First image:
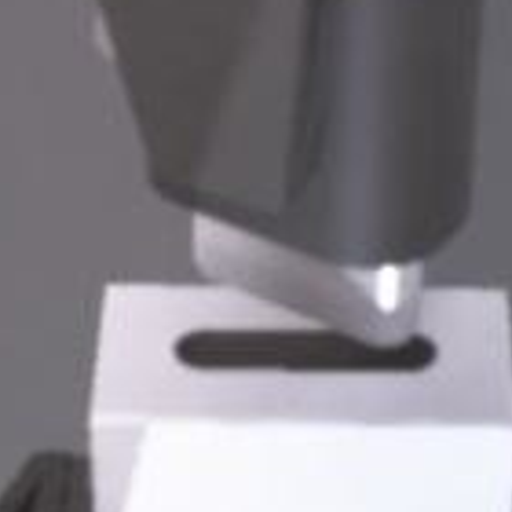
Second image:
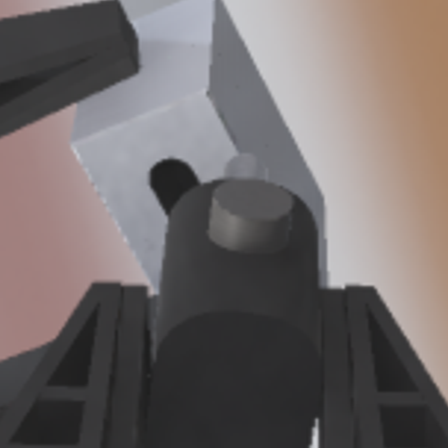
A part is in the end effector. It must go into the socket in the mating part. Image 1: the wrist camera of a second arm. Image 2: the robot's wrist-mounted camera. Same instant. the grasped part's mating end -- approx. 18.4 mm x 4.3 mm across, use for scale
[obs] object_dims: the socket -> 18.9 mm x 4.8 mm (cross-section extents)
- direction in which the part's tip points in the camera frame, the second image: [0.03, -0.47, 0.88]
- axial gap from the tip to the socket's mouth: 1.8 mm
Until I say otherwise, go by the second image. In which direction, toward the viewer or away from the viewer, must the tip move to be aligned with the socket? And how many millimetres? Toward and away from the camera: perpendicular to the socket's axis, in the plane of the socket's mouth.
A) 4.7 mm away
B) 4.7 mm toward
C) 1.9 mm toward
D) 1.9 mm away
D
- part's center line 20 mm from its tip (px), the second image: [233, 345]
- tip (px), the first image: [304, 296]
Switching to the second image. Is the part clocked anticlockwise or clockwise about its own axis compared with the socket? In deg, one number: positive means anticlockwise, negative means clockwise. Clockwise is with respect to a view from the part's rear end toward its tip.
-32
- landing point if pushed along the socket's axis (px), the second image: [237, 219]
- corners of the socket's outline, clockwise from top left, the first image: [176, 327], [435, 330], [437, 374], [172, 370]
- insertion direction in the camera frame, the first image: [0.01, 0.81, 0.59]
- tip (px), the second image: [237, 228]
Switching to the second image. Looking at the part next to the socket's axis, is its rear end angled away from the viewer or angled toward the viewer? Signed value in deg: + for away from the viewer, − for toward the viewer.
0
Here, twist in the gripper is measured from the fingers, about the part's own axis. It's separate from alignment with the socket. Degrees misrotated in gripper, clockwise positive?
+6°
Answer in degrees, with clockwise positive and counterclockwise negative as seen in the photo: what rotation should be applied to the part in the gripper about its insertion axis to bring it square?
-6°
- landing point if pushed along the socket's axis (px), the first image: [304, 315]
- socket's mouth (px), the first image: [305, 350]
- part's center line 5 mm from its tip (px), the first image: [305, 241]
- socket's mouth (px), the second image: [202, 233]
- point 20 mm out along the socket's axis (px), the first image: [307, 116]
